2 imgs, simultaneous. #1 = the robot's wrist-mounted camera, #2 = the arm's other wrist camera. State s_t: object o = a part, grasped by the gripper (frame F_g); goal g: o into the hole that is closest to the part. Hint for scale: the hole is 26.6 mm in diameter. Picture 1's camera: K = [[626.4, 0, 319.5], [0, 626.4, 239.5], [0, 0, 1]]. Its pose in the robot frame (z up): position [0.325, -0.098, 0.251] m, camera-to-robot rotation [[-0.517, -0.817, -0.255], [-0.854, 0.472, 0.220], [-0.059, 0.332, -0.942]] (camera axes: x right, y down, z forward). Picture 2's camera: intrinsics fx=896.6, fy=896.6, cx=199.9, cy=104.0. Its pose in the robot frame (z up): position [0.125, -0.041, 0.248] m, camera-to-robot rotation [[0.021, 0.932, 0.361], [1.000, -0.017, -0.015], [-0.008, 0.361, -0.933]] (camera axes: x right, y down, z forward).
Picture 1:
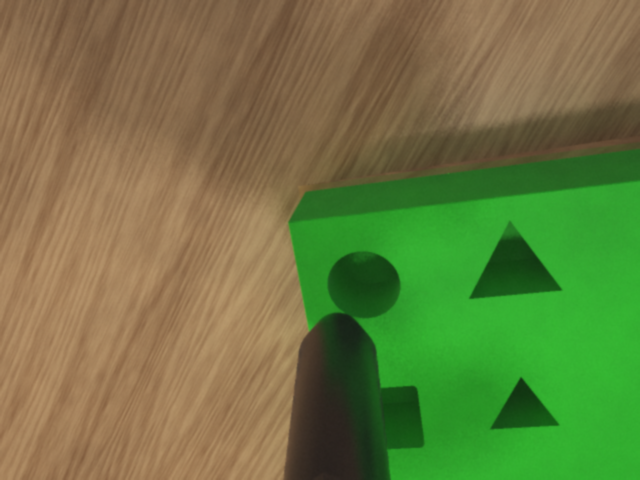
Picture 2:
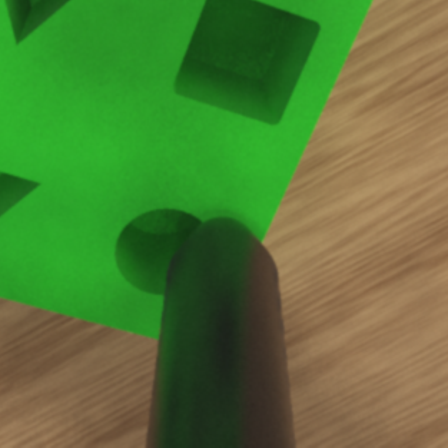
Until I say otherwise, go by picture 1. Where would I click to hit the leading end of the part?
(337, 333)

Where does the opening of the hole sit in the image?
(363, 285)

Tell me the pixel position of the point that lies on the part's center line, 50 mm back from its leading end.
(337, 420)

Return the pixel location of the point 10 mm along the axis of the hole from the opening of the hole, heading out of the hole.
(361, 297)

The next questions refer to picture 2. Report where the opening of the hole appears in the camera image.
(165, 252)

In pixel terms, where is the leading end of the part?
(222, 247)

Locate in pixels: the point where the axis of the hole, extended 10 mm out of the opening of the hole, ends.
(166, 274)

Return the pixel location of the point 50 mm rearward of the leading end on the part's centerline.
(221, 372)

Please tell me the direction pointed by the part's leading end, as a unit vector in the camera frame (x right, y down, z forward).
[0.03, -0.34, 0.94]

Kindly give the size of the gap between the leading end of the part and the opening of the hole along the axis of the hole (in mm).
11.4 mm

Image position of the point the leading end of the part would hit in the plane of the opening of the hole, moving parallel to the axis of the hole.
(219, 224)

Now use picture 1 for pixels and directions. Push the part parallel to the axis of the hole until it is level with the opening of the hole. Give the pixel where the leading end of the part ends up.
(340, 319)

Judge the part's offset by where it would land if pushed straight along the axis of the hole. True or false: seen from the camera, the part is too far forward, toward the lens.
False

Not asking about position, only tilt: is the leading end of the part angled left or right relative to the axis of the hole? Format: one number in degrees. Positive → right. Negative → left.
-6

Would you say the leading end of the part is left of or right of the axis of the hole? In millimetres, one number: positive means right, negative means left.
-5.8

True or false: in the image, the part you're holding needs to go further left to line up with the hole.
False
